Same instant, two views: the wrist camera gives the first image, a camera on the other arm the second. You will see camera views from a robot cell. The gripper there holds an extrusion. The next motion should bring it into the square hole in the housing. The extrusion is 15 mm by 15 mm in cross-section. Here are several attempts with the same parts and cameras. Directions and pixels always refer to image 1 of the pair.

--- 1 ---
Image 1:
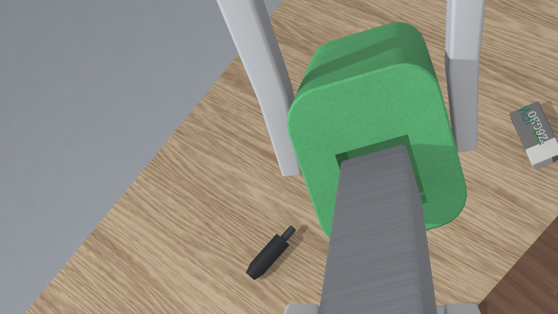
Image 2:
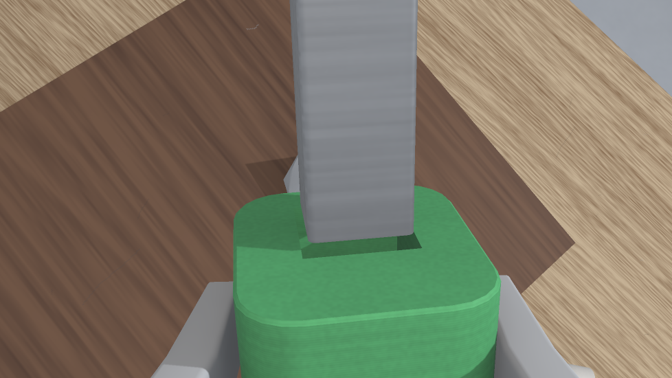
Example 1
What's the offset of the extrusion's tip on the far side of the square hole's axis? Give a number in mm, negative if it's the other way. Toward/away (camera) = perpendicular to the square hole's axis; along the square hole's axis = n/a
+1
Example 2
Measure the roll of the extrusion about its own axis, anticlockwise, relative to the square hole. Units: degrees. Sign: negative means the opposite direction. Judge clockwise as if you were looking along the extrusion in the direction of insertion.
0
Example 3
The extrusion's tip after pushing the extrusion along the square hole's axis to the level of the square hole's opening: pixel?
[381, 181]
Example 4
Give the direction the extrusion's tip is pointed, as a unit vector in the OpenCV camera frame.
[0.02, -0.38, 0.93]
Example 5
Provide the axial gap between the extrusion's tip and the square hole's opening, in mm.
1

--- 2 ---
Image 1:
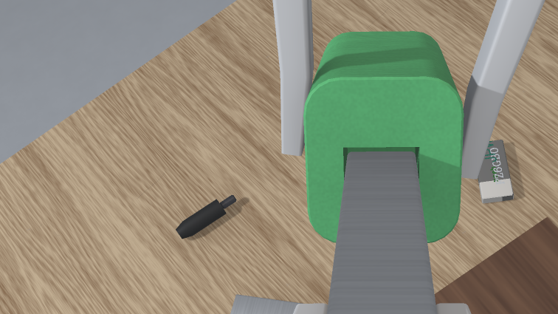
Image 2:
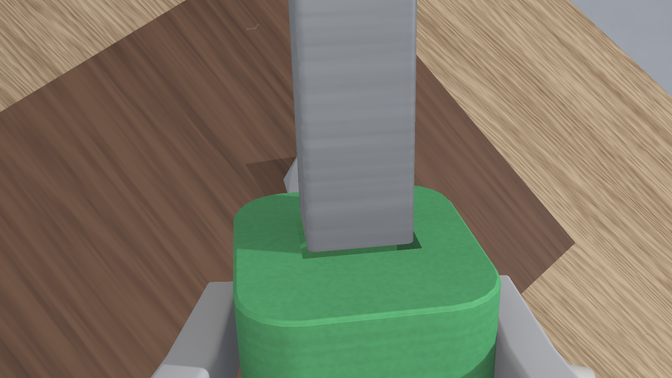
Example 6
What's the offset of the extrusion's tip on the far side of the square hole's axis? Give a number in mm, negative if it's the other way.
0
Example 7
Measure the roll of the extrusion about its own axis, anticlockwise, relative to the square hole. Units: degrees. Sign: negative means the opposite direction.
0
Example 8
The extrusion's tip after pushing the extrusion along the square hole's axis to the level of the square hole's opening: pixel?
[381, 183]
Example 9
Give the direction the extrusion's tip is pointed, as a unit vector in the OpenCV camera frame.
[0.02, -0.38, 0.93]
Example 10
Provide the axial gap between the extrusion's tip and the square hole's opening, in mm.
0

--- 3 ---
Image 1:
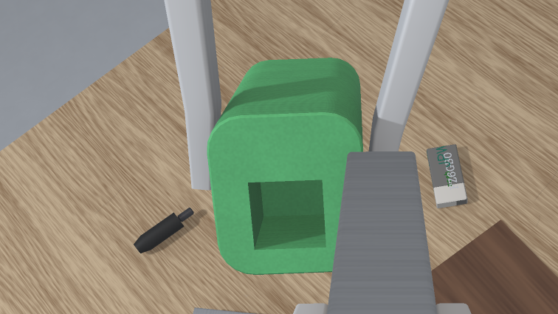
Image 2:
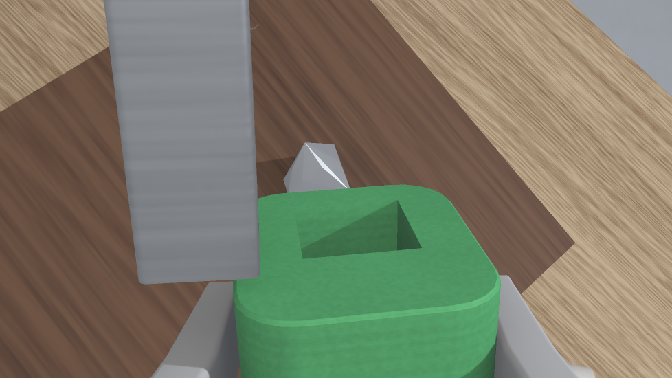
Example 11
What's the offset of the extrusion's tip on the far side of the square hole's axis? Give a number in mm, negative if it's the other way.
-10
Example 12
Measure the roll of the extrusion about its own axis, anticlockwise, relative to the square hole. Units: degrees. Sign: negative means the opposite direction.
-1
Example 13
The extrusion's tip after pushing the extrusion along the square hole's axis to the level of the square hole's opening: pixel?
[381, 180]
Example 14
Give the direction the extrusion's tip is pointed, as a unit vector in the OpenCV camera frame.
[0.02, -0.38, 0.93]
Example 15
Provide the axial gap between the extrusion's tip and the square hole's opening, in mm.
2

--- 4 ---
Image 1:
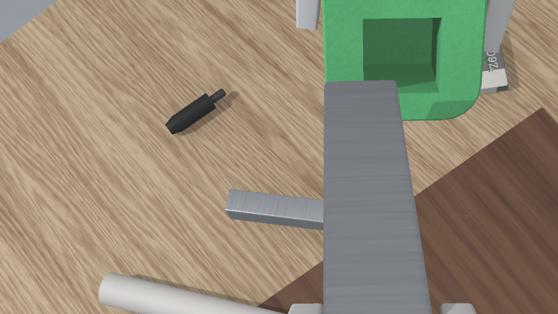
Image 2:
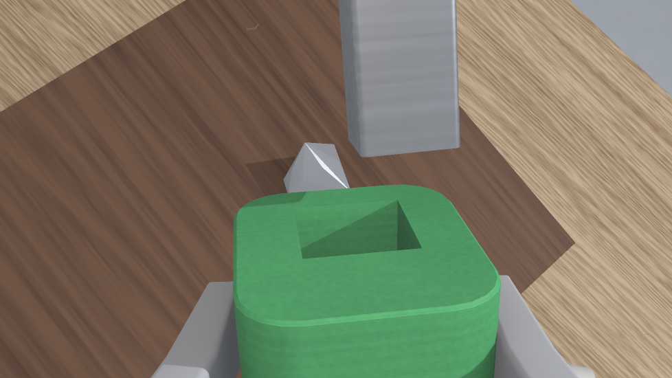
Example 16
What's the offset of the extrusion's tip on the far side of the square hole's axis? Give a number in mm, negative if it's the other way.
+8
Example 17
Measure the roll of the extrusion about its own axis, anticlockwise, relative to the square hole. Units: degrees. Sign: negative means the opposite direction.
0
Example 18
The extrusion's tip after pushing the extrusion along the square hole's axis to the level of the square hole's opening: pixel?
[360, 96]
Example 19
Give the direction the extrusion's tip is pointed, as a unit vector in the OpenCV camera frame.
[-0.04, -0.61, 0.79]
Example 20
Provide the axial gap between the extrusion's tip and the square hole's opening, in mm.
10

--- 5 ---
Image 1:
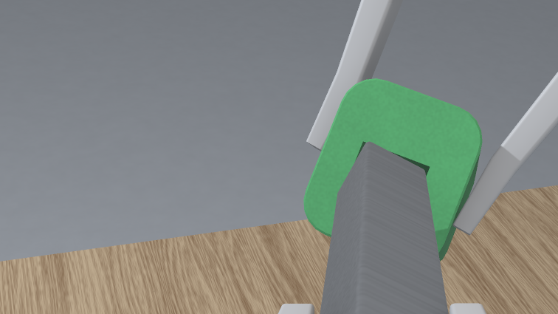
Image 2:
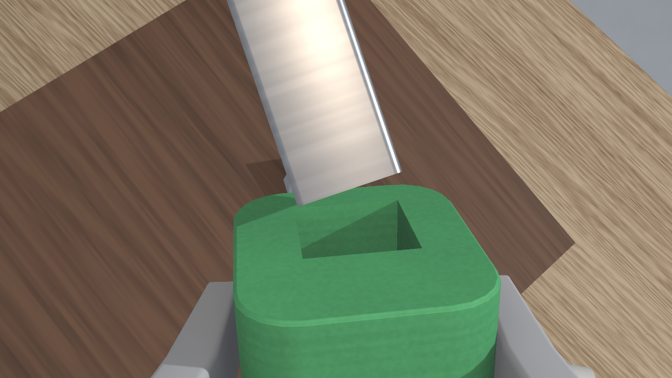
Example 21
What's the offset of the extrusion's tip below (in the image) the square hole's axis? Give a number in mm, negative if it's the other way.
0
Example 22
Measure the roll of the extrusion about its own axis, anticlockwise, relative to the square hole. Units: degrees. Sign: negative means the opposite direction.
-8
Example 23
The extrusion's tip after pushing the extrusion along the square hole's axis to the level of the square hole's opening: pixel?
[383, 187]
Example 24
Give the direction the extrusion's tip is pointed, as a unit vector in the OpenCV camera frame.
[0.02, -0.38, 0.93]
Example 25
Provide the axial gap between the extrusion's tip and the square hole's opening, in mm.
7
